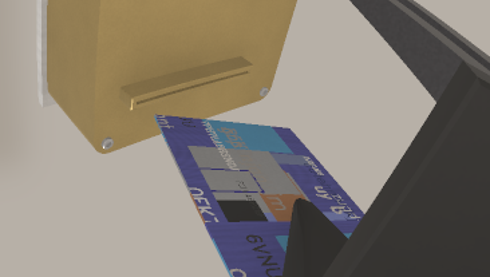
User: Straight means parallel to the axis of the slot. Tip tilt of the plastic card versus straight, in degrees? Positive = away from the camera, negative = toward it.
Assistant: +22°
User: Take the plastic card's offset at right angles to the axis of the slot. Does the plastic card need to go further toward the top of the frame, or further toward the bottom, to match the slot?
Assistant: Further toward the top
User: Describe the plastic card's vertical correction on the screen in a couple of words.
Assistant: Move it up
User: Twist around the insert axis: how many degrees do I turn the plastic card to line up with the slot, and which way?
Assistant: 10°, counterclockwise
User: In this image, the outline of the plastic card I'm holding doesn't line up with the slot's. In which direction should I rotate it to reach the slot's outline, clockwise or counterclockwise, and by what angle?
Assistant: Counterclockwise, 10°.
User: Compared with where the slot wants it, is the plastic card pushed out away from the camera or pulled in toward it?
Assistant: Pushed out
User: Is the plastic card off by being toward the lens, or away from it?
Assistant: Away from the lens, 3 mm.
